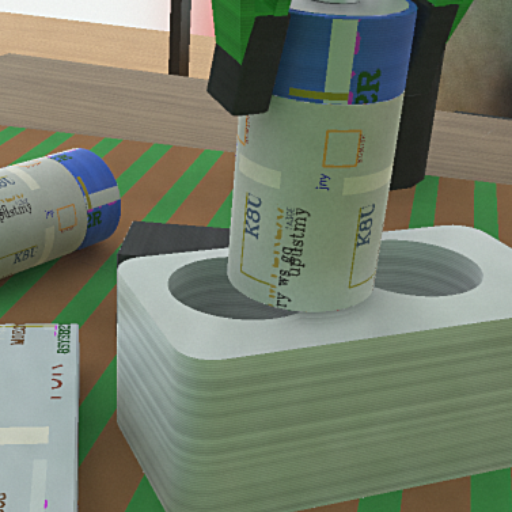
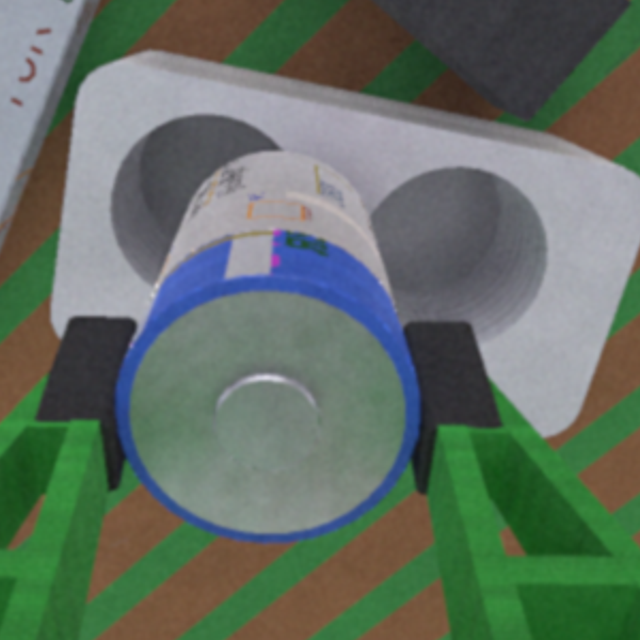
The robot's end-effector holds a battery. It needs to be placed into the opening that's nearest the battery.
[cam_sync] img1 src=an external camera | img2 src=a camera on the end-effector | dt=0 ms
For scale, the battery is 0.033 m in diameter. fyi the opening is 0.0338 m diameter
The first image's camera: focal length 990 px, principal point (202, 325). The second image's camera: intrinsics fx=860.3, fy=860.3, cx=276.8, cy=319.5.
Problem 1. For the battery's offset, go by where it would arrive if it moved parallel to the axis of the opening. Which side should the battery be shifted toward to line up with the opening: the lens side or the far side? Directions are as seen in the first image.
the lens side

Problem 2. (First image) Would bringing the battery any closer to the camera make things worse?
No

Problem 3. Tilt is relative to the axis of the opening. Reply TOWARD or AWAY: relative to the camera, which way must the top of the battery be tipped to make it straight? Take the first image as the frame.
AWAY

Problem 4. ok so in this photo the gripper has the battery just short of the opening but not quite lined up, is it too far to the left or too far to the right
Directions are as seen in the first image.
too far to the right

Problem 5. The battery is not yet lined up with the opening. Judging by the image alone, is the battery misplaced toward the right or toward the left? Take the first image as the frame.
Toward the right

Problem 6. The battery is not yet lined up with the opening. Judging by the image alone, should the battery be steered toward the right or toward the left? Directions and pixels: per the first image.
Toward the left
